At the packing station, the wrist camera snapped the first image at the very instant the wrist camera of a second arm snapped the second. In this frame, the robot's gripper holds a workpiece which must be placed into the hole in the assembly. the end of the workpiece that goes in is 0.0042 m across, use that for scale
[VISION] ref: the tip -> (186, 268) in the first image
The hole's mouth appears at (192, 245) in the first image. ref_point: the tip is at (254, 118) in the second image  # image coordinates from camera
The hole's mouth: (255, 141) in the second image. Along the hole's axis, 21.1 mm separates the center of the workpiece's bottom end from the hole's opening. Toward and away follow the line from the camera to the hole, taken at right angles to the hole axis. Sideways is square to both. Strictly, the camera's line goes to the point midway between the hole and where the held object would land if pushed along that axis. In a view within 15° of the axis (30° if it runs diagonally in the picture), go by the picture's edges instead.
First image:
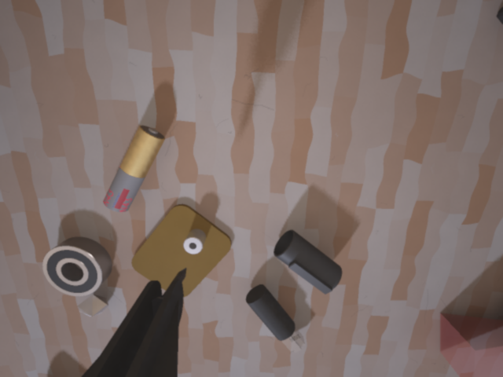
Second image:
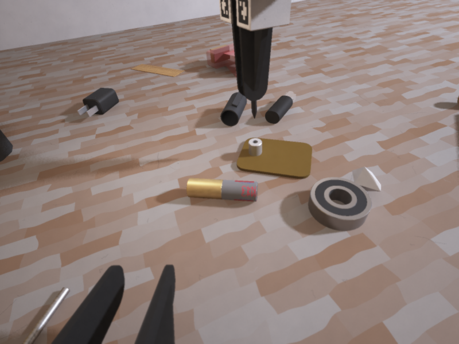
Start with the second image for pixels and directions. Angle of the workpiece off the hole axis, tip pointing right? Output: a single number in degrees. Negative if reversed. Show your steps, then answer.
Tip at (254, 118)
10 mm back along its center line: (254, 107)
If it were straight, that would be at (254, 106)
The difference has a component of 0.4 px left
At about 1.32 px/mm, that's 0.4 / 1.32 = 0.3 mm
Its tail end leans asin(0.3 / 10) = 2° that way, so its tip points right
=> +2
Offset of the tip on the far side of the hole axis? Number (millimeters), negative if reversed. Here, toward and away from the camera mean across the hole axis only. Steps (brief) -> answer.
The second image: tip at (254, 118), hole at (255, 141)
The first image: tip at (186, 268), hole at (192, 245)
Let g be the gap along the axis, d the offset away from the second image's camera, and s the offset to the right in the second image
s ≈ -0.4 mm
In the second image it looks 18.2 mm out along the axis: 0.81 g + 0.58 d = 18.2
In the first image it looks 1.8 mm across the axis (right is positive): 1.0 d - 0.03 s = 1.8
Solving: g = 21.2 mm, d = 1.8 mm
=> +1.8
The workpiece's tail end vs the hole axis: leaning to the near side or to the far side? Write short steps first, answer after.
If it were straight, the workpiece would be seen about 60° from end-on
It's seen about 54° from end-on
Its tail end leans 60 - 54 = 6° to the near side, so its tip points to the far side
=> near side
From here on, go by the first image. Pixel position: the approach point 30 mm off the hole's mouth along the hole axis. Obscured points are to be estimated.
(177, 278)
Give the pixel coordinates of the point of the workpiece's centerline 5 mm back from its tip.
(182, 273)
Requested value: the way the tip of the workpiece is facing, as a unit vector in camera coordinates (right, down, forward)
[0.09, -0.22, 0.97]
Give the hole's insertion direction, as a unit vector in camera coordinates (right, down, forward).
[0.02, -0.29, 0.96]
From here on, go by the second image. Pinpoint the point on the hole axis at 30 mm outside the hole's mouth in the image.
(255, 109)
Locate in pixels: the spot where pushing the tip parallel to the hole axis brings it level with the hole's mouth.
(254, 140)
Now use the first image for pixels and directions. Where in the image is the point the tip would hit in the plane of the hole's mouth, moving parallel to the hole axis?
(195, 246)
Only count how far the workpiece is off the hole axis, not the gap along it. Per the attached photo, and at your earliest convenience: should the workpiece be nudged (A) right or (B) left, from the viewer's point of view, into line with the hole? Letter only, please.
B
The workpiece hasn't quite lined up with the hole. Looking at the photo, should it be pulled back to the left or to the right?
It should be pulled back to the left.
